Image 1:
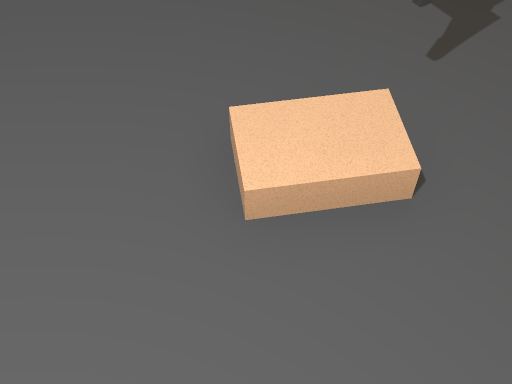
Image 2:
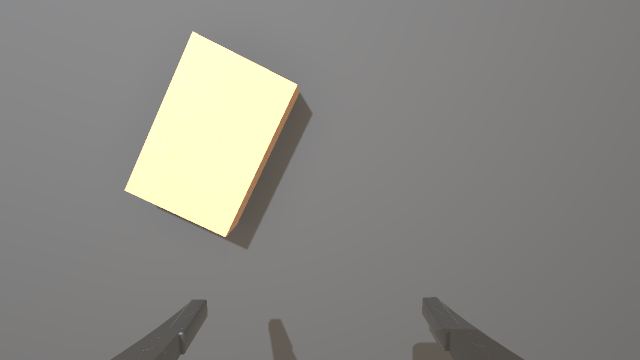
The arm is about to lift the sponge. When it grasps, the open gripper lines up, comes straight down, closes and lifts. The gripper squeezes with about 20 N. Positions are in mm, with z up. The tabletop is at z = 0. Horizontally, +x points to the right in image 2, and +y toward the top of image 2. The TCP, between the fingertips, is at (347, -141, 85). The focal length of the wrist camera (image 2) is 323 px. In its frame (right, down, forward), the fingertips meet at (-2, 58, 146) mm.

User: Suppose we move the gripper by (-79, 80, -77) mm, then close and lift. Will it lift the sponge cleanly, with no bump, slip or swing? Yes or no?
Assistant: No

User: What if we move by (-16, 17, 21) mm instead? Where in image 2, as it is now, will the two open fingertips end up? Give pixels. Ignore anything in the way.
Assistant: (144, 295) and (399, 293)

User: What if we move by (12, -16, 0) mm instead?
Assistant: (236, 341) and (447, 339)

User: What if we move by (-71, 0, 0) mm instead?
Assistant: (48, 309) and (265, 307)

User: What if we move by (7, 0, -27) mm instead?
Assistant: (236, 281) and (417, 280)

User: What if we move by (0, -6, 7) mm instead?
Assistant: (203, 329) and (426, 327)
